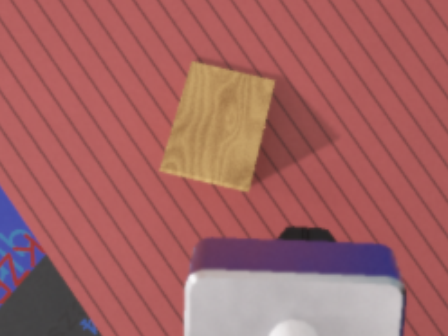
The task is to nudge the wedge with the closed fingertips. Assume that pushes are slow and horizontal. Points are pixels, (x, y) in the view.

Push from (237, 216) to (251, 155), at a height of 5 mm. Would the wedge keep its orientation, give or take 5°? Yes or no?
No
